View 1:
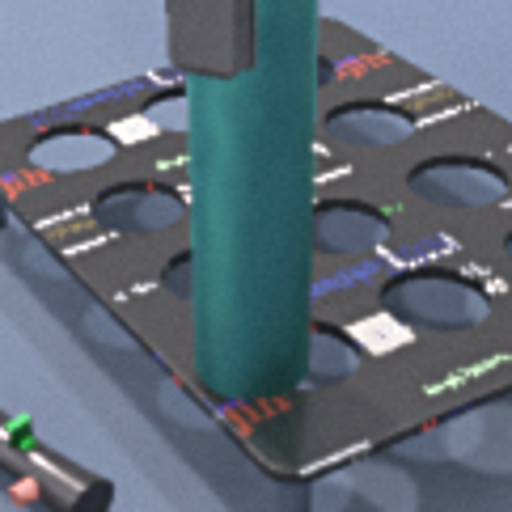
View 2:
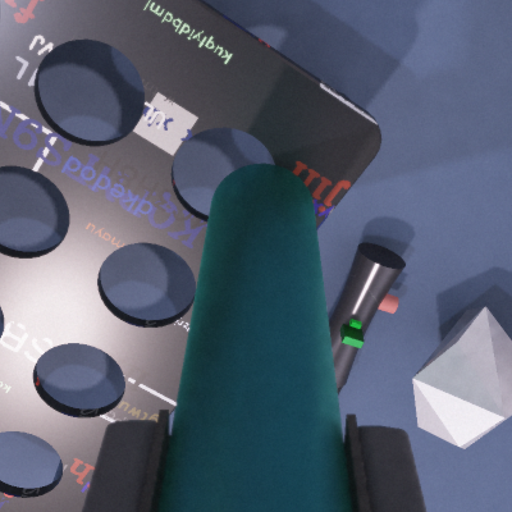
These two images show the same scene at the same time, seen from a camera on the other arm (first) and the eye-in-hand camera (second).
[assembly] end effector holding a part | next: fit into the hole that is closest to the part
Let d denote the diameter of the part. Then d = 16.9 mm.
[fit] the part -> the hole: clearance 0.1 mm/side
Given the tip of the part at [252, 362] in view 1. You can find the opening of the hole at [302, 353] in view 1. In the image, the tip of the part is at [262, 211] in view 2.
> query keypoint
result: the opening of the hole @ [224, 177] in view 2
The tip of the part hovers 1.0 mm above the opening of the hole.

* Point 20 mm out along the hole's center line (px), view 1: [303, 243]
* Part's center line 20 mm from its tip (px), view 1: [251, 253]
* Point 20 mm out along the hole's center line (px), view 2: [214, 234]
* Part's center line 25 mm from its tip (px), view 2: [260, 290]
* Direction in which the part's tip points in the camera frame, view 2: [0.01, -0.41, 0.91]
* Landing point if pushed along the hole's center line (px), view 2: [262, 209]
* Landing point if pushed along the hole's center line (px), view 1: [252, 368]

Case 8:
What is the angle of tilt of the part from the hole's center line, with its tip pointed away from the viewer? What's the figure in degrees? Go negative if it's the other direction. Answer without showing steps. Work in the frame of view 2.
+1

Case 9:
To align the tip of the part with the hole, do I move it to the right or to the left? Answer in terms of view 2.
Left

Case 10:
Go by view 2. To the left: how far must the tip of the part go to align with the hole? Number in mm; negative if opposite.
+6.7

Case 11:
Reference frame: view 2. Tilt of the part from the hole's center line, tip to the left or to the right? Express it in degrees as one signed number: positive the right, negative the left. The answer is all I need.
0

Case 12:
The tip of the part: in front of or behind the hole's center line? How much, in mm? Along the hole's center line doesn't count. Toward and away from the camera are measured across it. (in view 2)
4.9 mm behind

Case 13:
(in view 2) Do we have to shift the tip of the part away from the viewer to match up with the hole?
No
